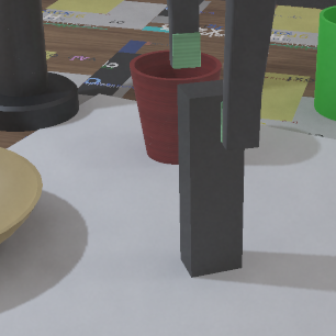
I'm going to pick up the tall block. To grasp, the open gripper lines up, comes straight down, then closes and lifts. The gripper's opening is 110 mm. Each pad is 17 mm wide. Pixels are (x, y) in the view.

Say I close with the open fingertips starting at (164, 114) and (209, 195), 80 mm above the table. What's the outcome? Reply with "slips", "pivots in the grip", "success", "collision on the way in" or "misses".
success
